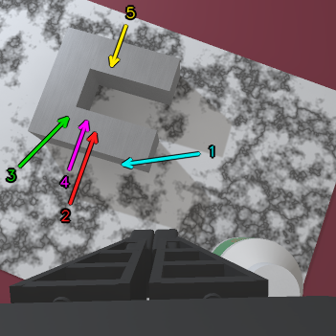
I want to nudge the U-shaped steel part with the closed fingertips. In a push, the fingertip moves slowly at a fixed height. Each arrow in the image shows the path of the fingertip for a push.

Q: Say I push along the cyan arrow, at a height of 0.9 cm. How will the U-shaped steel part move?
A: It slides, and turns clockwise by about 25° (seen from above).

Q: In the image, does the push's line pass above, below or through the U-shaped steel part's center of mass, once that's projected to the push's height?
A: Below it

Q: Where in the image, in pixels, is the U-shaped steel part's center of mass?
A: [103, 99]

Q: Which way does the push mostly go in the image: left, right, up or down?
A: left

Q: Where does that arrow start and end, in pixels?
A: From [198, 153] to [123, 164]
